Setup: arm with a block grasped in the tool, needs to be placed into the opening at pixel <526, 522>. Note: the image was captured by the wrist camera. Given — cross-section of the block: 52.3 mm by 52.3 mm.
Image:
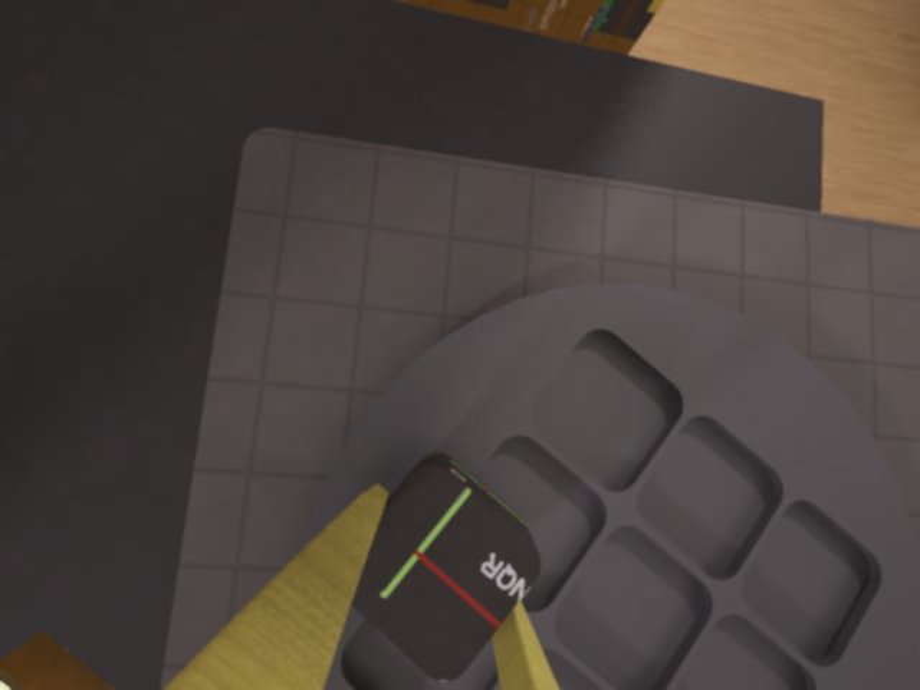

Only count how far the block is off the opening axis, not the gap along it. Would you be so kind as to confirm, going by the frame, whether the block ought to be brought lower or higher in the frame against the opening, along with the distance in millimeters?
Higher, 1.8 mm
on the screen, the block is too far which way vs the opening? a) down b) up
a
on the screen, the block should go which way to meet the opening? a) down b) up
b
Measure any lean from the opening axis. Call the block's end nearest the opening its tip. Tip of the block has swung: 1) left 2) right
2
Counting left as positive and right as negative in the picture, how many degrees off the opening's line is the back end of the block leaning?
11°
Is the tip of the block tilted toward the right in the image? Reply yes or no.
yes
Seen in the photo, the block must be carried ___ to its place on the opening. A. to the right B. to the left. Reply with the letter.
A
